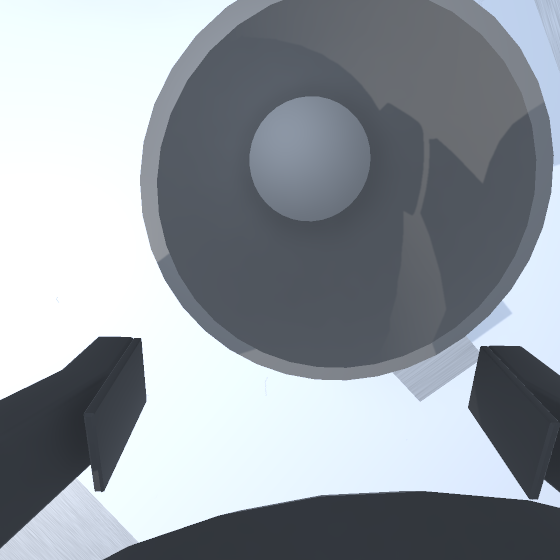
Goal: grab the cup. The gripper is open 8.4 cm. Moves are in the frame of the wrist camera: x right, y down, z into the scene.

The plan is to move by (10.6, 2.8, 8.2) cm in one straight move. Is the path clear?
Yes.
